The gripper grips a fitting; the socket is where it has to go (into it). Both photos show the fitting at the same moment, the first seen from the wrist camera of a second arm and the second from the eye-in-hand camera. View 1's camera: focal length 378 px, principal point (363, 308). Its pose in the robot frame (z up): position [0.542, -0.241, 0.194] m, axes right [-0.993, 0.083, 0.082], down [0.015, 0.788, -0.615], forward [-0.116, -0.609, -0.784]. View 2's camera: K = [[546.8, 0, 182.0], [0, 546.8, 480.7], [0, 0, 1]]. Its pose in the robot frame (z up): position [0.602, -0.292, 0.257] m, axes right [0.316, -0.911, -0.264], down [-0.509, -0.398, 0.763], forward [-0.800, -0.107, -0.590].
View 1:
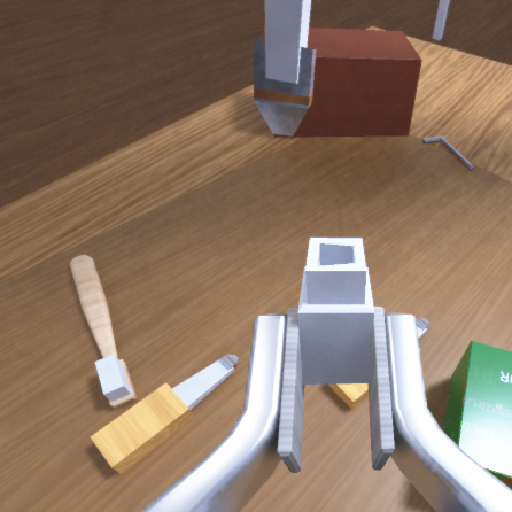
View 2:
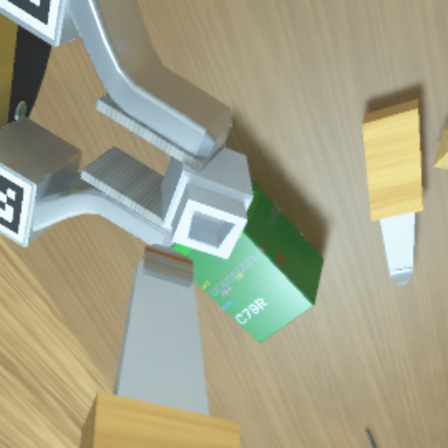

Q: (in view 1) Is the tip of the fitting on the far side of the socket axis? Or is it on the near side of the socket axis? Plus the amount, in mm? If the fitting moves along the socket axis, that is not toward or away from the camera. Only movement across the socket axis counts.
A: near side, 11.9 mm
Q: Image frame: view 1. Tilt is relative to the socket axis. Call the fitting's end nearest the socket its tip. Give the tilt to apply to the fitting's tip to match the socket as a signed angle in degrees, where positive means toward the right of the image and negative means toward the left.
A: +7°
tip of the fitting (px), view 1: (284, 132)
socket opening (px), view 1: (336, 253)
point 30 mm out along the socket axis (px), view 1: (335, 39)
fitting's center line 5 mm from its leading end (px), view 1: (286, 82)
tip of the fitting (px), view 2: (164, 251)
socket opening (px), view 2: (209, 230)
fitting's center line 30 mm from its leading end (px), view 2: (160, 396)
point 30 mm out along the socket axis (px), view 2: (219, 331)
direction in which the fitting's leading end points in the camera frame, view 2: [0.01, -0.90, 0.44]
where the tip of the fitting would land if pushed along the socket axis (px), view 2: (162, 184)
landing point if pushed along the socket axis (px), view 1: (295, 289)
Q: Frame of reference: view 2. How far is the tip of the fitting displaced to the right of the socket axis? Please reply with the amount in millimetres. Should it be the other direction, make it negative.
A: -8.6
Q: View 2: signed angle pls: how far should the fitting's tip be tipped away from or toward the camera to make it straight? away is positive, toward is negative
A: +6°
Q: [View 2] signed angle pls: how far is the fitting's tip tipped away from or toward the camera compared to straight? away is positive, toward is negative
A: -6°
